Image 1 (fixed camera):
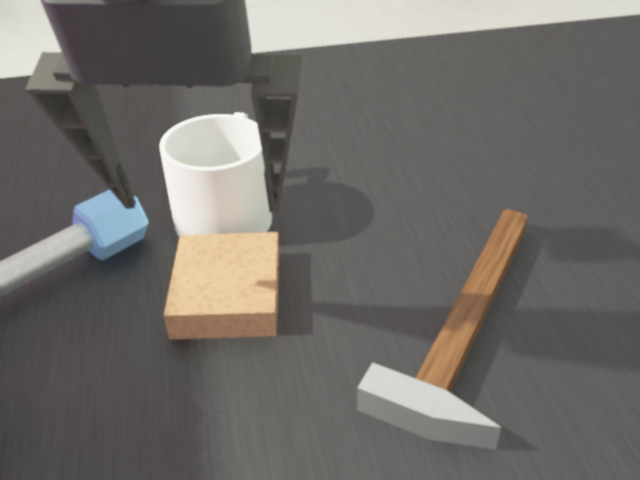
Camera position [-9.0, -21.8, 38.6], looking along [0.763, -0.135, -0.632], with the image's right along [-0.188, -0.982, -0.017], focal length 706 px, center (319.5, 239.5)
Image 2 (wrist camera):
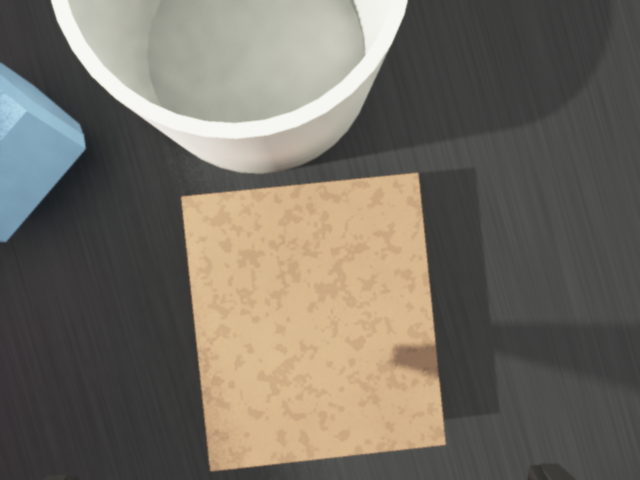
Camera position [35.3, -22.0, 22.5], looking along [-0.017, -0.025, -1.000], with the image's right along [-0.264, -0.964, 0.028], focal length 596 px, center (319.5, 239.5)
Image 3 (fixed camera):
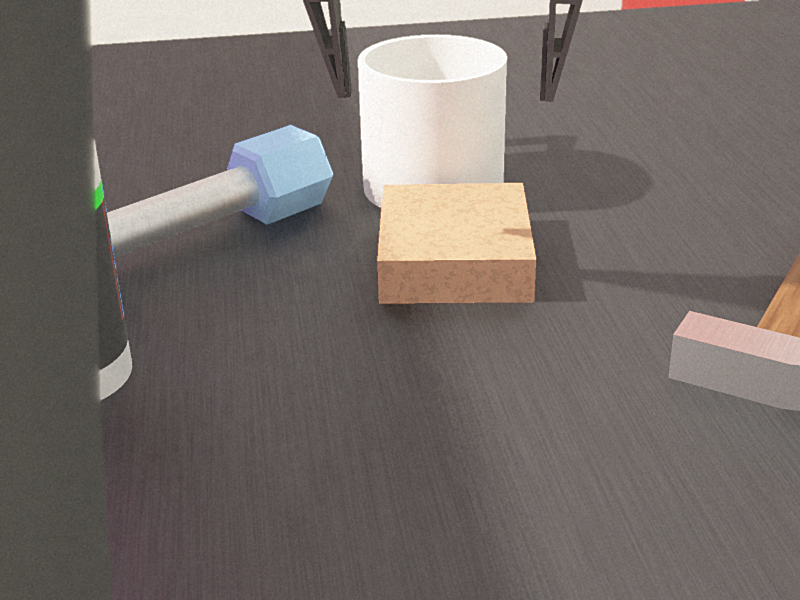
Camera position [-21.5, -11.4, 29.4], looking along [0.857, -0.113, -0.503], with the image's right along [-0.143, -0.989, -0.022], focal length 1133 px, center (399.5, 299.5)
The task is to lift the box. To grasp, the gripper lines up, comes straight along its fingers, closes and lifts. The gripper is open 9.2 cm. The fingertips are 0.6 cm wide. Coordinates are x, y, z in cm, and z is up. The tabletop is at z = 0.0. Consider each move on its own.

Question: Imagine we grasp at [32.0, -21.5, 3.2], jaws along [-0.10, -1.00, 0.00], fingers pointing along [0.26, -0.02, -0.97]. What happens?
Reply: The fingers miss it, and close on air.

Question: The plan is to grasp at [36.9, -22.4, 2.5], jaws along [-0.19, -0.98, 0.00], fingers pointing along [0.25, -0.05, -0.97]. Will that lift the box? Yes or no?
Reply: No

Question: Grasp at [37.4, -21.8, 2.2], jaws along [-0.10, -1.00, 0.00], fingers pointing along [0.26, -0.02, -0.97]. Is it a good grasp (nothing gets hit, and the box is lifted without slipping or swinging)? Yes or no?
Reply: No

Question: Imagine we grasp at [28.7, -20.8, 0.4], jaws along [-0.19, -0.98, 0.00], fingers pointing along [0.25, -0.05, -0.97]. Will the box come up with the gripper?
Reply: Yes

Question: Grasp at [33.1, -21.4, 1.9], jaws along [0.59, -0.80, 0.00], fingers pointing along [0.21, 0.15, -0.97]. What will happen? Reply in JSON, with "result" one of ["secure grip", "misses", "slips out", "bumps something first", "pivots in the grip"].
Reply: {"result": "bumps something first"}

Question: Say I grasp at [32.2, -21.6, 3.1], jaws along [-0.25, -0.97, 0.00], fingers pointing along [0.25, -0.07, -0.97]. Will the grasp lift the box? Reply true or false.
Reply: false

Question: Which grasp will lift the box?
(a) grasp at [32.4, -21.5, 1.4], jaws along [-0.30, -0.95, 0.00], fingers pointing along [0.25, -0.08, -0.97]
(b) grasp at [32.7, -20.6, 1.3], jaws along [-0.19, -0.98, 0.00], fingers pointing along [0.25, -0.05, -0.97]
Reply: (a)

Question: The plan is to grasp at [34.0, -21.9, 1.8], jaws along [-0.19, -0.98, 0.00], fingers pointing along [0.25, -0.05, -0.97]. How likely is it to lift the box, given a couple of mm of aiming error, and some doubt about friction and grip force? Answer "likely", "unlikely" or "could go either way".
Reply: likely
